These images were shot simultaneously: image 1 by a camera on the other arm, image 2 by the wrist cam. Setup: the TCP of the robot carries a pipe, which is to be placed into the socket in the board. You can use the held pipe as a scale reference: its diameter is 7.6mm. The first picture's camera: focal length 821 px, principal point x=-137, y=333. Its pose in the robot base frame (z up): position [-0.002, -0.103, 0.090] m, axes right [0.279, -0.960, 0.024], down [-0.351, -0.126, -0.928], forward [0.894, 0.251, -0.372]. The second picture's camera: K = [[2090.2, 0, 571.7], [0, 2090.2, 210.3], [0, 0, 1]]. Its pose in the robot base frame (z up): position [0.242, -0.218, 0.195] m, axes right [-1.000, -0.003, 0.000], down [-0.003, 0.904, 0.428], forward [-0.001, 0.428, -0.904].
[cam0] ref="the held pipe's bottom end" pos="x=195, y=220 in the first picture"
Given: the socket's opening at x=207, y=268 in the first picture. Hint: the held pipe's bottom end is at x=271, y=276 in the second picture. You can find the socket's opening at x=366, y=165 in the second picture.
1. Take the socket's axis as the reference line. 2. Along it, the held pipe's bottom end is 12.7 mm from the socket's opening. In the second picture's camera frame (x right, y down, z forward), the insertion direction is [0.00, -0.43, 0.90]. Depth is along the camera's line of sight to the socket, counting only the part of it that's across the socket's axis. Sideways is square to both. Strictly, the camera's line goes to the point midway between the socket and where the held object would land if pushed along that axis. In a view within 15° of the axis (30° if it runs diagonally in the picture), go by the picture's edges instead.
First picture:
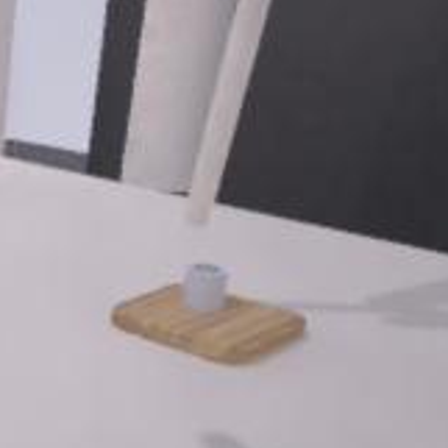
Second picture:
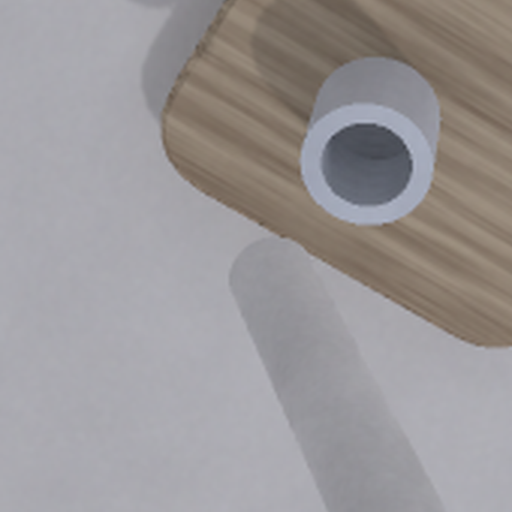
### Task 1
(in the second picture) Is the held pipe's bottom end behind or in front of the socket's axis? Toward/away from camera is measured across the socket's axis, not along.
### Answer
Behind

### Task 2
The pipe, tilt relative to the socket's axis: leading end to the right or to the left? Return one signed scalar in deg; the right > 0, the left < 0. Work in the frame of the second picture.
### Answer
-18

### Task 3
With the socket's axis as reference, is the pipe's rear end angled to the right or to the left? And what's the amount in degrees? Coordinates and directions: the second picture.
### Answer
Right, 18 degrees

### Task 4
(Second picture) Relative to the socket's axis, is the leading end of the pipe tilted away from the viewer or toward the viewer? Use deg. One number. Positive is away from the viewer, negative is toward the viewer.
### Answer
7

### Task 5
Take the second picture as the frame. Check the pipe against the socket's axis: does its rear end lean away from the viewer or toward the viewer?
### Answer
Toward

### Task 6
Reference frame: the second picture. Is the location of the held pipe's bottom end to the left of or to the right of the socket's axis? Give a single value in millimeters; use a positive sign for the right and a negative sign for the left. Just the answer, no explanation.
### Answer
-5.9

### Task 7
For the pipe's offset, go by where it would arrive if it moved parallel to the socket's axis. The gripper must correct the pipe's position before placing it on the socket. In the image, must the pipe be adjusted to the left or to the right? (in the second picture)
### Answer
To the right
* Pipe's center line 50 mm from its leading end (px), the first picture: x=237, y=64
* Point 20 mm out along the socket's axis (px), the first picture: x=219, y=204
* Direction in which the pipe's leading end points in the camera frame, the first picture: [0.03, 0.76, 0.65]
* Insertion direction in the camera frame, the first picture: [-0.02, 0.93, 0.37]
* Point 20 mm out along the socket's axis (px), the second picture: x=345, y=262
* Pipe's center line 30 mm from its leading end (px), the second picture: x=349, y=435
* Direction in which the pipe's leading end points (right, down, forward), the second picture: [-0.32, -0.38, 0.87]
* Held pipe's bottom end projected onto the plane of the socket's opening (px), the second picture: x=289, y=214
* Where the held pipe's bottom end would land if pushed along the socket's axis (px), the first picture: x=188, y=259
